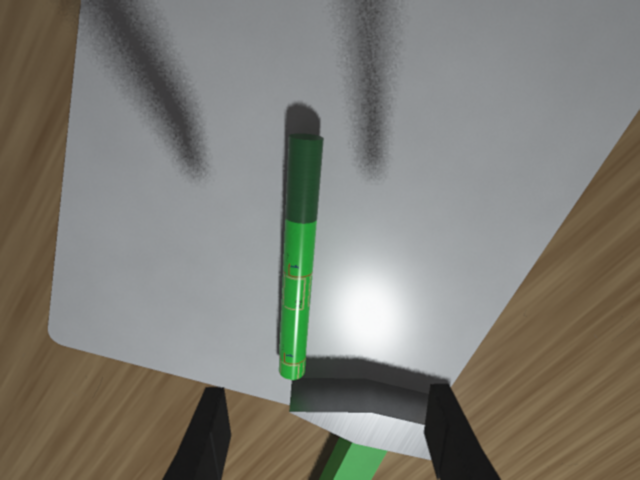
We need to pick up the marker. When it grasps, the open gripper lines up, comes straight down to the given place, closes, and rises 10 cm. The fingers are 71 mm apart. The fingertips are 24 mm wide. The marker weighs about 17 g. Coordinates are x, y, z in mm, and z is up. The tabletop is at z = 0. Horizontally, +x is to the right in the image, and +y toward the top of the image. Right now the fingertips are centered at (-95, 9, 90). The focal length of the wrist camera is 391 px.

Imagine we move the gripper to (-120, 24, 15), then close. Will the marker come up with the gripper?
No.

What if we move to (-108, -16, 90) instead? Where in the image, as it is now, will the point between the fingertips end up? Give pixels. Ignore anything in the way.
(292, 458)

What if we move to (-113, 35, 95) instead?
(272, 364)

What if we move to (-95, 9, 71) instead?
(326, 372)

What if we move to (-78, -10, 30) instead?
(357, 342)

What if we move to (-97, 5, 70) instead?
(322, 377)

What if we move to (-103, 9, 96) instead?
(306, 423)
